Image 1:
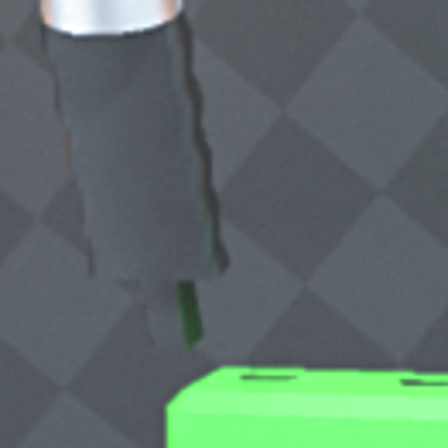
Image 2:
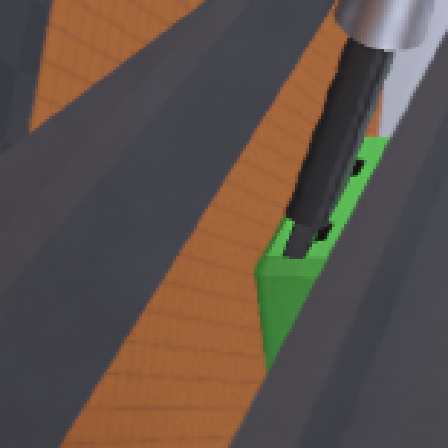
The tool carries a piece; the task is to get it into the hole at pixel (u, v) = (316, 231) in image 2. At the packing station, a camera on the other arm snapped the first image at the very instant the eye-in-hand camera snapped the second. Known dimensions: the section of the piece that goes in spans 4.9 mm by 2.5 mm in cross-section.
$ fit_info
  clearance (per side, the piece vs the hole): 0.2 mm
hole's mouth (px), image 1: (266, 378)
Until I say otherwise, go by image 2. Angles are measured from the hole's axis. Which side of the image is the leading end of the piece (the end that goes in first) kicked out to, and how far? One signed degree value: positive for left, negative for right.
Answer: 20°
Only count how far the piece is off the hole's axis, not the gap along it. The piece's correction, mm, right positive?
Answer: 2 mm
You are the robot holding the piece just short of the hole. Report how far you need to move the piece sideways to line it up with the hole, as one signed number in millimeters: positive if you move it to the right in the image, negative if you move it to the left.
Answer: +2 mm
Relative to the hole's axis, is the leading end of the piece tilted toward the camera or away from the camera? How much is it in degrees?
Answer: away, 9°
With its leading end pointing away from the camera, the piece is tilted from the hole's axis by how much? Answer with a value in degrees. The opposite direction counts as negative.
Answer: 9
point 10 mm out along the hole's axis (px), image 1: (264, 267)
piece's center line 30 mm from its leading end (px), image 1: (114, 22)
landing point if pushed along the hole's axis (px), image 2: (300, 271)
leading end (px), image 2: (298, 248)
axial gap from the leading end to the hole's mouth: 3 mm
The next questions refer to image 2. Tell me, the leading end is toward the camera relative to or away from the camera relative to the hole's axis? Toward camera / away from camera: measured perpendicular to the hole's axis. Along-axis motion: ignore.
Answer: toward
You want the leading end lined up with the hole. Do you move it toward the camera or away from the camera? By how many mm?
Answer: away, 8 mm
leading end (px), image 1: (174, 342)
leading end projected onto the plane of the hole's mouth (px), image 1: (175, 376)
